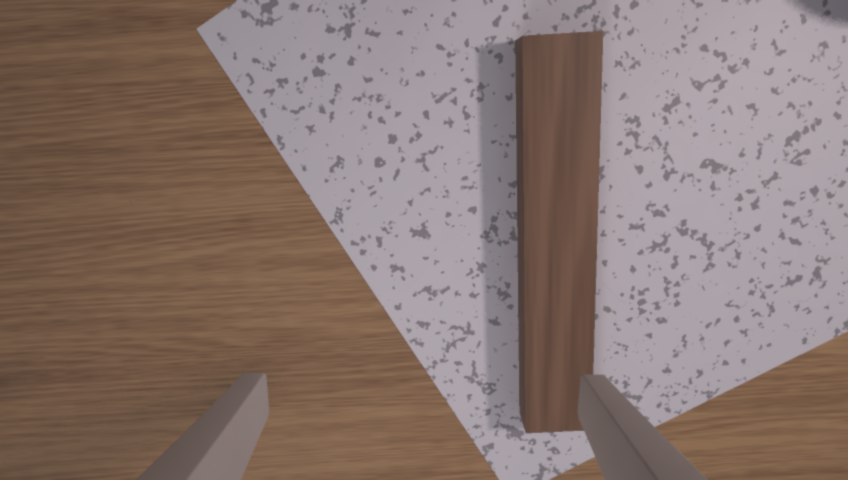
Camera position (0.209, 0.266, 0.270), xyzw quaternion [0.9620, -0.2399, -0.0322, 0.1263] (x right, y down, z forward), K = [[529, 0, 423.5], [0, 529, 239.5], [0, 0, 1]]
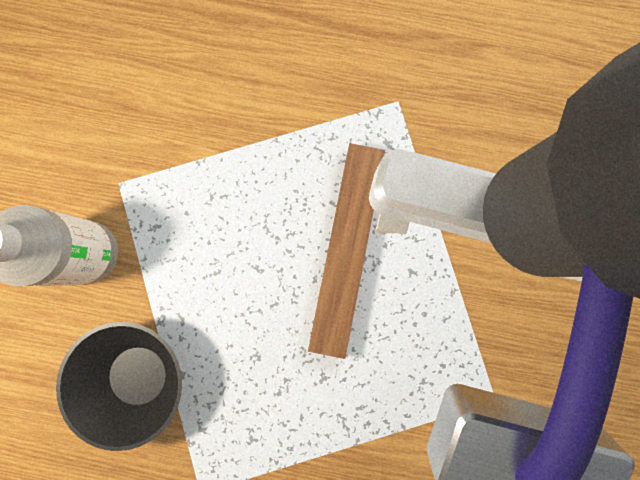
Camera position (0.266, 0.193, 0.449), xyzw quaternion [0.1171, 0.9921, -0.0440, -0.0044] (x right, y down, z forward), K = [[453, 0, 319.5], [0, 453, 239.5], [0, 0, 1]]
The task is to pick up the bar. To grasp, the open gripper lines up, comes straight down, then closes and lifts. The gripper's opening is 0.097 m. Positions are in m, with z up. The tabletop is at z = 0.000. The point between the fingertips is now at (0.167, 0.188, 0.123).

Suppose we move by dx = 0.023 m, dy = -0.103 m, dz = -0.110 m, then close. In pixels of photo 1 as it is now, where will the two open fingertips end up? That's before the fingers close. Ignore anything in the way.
(460, 416) and (636, 416)

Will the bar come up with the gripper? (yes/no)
yes
